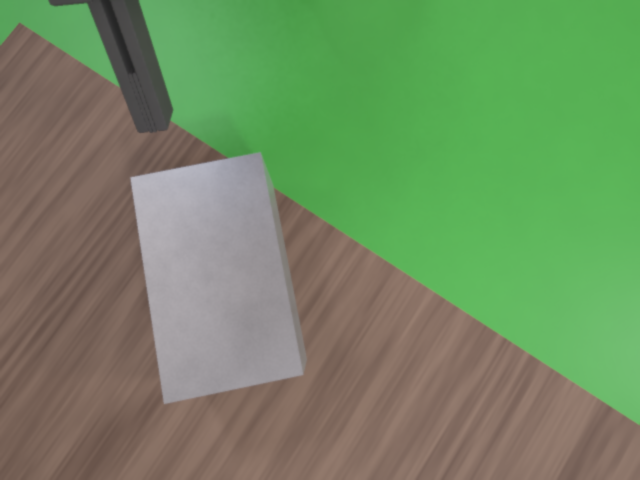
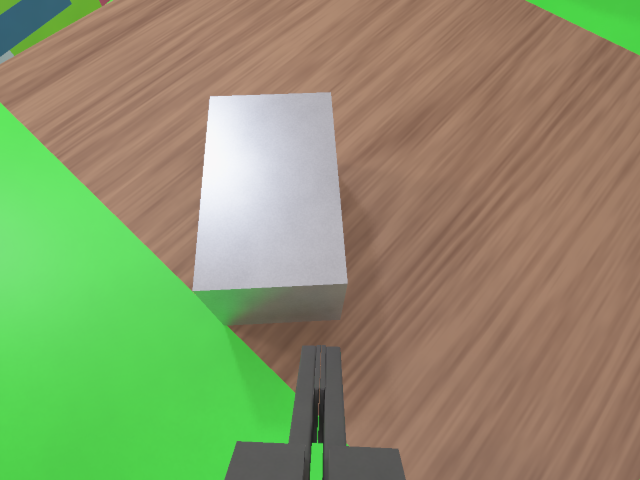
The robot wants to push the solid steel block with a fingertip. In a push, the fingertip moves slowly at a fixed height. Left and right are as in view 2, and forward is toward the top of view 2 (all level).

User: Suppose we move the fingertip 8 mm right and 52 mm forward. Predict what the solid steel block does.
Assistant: It slides, and turns counterclockwise by about 15° (seen from above).

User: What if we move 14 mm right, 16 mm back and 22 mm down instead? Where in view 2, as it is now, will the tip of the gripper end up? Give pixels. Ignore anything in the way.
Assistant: (354, 416)

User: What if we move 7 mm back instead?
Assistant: (320, 388)
